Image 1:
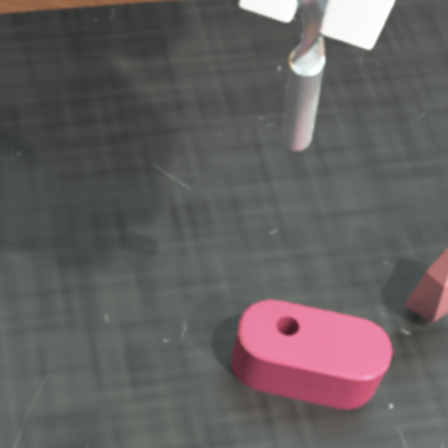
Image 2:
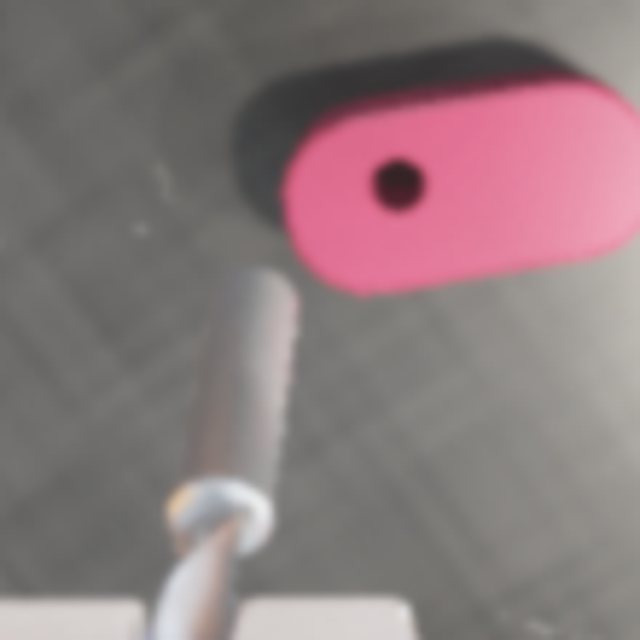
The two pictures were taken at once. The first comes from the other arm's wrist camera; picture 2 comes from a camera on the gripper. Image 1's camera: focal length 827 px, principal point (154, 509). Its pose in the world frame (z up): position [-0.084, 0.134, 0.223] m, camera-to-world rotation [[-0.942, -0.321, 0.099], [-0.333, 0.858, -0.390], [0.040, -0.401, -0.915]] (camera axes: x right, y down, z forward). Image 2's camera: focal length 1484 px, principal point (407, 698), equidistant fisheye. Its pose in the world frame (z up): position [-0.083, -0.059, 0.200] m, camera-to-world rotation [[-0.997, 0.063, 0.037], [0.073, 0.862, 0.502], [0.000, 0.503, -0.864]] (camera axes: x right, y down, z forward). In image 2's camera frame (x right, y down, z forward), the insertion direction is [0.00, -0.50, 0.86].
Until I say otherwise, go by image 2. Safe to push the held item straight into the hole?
No. Swing the held item's back end 18° up in the image, pivoting on its leading end. Move the held item 11.5 mm right and 2.3 mm down in the image. Then push it straight in.
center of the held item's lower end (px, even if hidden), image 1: (296, 138)
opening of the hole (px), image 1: (287, 326)
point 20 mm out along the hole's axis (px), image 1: (301, 283)
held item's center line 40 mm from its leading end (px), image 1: (312, 16)
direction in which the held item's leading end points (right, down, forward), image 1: [0.09, 0.13, 0.99]
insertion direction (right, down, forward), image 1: [-0.04, 0.40, 0.92]
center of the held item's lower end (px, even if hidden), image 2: (254, 298)
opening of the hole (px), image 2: (398, 185)
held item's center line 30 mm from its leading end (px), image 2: (215, 540)
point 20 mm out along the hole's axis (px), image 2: (397, 217)
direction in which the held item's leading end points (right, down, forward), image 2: [0.01, -0.74, 0.67]
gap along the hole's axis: 63.6 mm
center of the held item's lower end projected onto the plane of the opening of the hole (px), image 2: (304, 168)
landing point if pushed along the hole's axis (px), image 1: (255, 307)

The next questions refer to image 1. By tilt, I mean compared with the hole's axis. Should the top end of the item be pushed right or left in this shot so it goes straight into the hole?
Right.
